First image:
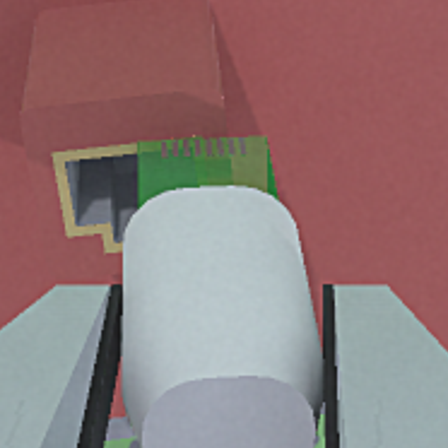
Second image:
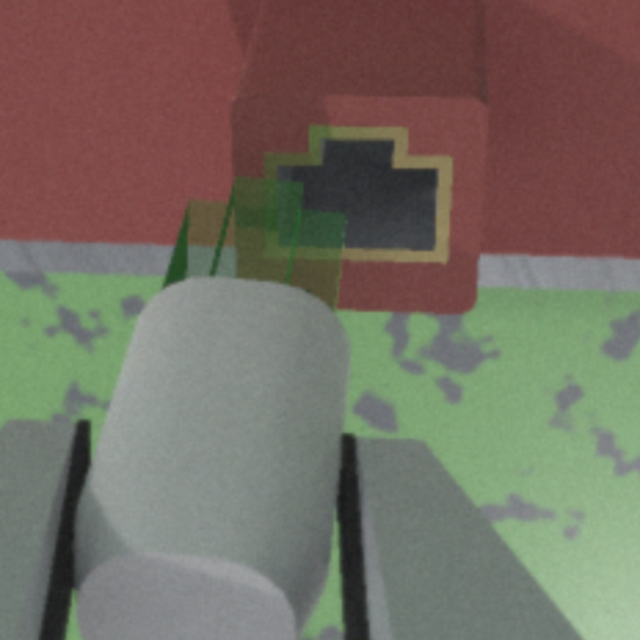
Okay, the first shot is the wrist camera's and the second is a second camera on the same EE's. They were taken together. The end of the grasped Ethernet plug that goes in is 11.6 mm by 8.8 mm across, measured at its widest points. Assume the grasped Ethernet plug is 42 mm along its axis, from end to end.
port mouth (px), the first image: (133, 187)
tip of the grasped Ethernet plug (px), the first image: (203, 170)
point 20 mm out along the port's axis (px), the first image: (134, 294)
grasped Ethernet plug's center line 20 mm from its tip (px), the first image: (214, 278)
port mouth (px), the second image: (356, 208)
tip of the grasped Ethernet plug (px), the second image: (265, 244)
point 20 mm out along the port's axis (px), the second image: (340, 352)
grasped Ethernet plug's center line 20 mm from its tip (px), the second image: (233, 394)
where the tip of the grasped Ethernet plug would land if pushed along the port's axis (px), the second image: (268, 229)
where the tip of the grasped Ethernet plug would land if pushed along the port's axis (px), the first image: (202, 159)

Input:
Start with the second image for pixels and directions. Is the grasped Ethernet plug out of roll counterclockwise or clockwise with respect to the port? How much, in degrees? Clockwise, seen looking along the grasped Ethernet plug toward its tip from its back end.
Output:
clockwise, 4°

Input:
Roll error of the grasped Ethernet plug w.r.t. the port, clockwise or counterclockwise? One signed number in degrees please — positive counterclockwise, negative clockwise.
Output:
-4

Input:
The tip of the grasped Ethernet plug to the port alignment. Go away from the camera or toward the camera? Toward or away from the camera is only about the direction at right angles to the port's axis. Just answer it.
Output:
toward

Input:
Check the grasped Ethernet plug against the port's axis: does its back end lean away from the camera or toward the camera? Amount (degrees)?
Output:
0°
